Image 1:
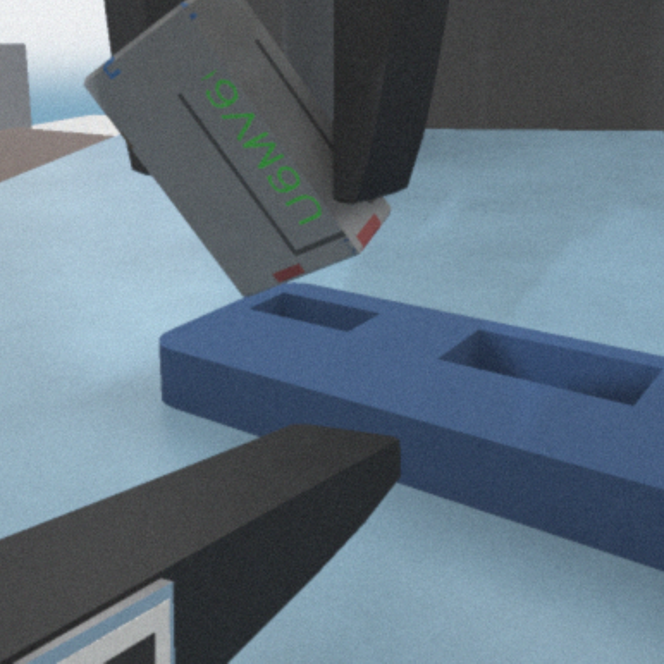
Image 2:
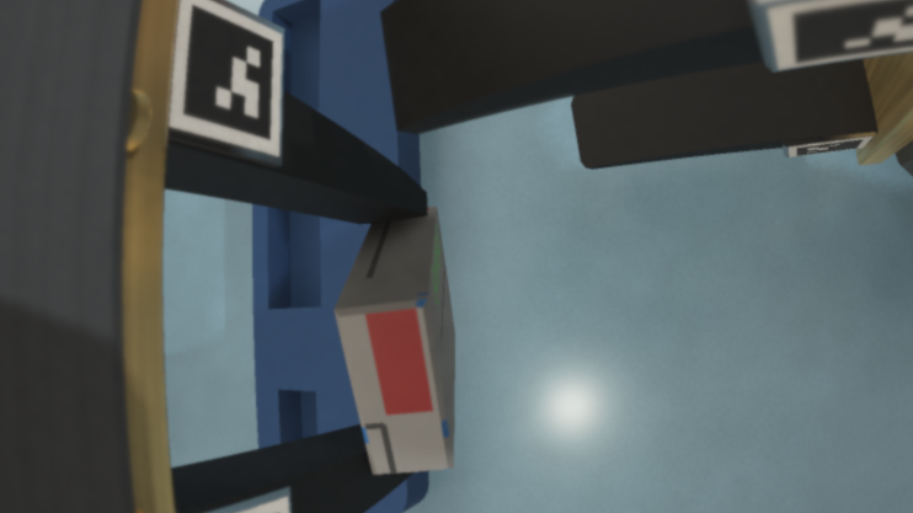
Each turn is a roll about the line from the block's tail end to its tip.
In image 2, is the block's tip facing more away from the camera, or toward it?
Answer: Away

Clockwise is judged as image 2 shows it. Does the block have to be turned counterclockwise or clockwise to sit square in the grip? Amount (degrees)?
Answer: Clockwise, 5°
